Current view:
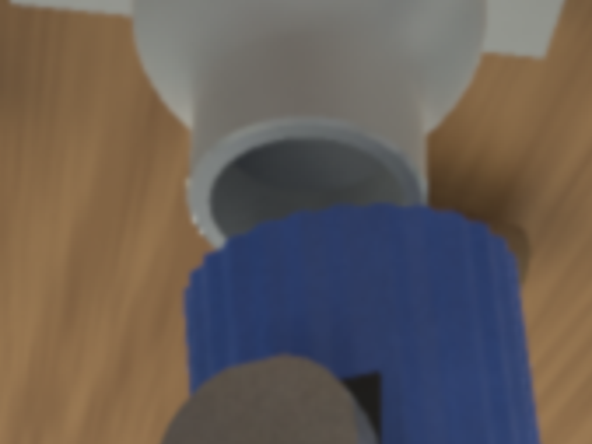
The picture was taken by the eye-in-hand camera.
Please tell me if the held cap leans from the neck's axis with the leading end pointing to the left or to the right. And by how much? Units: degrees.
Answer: left, 5 deg

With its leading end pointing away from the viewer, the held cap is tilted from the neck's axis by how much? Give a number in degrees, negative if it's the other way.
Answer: -10

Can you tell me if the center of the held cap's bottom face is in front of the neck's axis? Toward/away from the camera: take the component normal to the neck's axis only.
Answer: yes
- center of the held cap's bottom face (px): (350, 290)
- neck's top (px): (307, 207)
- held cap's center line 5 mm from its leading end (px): (355, 339)
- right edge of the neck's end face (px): (421, 208)
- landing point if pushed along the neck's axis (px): (350, 194)
